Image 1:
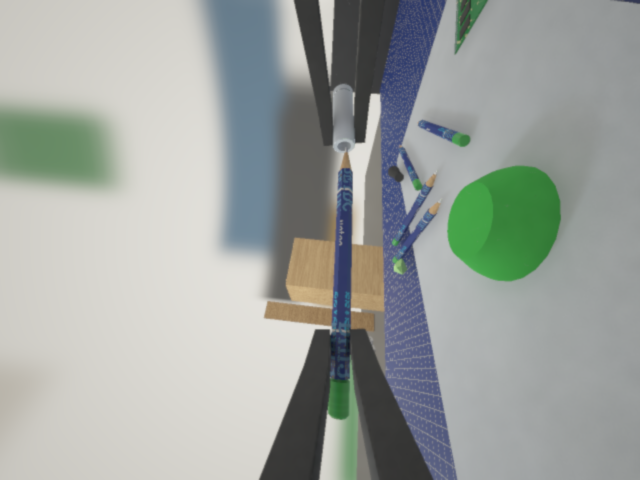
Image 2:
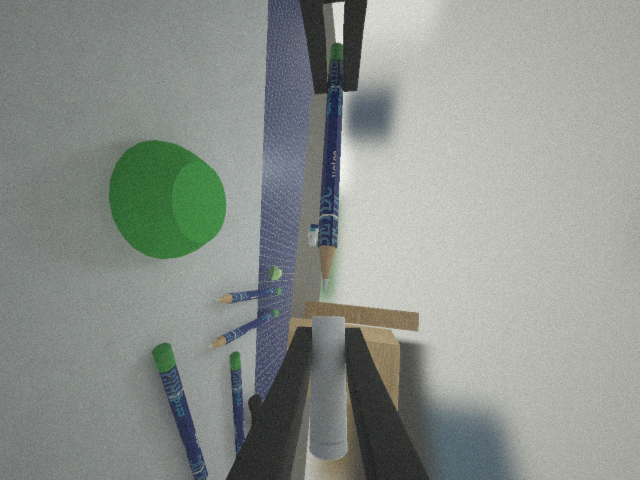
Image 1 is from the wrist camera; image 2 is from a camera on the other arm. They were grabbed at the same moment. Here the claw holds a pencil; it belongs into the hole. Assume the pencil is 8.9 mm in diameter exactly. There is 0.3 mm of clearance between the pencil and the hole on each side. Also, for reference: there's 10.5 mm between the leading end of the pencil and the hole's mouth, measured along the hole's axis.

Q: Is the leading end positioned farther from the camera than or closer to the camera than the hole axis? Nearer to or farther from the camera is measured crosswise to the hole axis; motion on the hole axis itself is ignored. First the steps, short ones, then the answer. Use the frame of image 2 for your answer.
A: Image 2: leading end at (325, 290), hole at (328, 316)
Image 1: leading end at (346, 147), hole at (344, 146)
Let g be the gap along the axis, d the offset away from image 2's camera, and s the offset to the right in image 2
s ≈ -1.6 mm
In image 2 it looks 10.6 mm out along the axis: 1.0 g - 0.02 d = 10.6
In image 1 it looks 0.8 mm out along the axis: 0.76 g + 0.64 d + 0.01 s = 0.8
Solving: g = 10.4 mm, d = -11.1 mm
=> closer

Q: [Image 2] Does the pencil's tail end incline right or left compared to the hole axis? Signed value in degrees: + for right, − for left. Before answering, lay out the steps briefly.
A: Leading end at (325, 290)
50 mm back along its center line: (330, 184)
If it were straight, that would be at (325, 186)
The difference has a component of 4.7 px right
At about 2.06 px/mm, that's 4.7 / 2.06 = 2.3 mm
Its tail end leans asin(2.3 / 50) = 3° that way, so its leading end points left
=> 3

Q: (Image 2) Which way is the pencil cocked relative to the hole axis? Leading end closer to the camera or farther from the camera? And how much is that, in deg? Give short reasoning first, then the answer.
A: Leading end at (325, 290)
50 mm back along its center line: (330, 184)
If it were straight, that would be at (325, 186)
The difference has a component of 2.7 px closer to the camera
At about 1.13 px/mm, that's 2.7 / 1.13 = 2.4 mm
Its tail end leans asin(2.4 / 50) = 3° that way, so its leading end points farther from the camera
=> farther, 3°
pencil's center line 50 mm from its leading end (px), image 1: (344, 220)
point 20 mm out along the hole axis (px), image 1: (344, 171)
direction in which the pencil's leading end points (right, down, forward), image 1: [0.06, -0.93, 0.36]
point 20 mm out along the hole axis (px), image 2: (328, 272)
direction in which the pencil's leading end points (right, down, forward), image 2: [-0.06, 0.96, -0.28]
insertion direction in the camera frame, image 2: [-0.01, 0.94, -0.33]
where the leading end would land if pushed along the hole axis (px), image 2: (324, 316)
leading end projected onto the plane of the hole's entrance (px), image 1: (346, 134)

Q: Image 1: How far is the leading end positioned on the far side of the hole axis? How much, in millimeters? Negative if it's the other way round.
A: -11.1
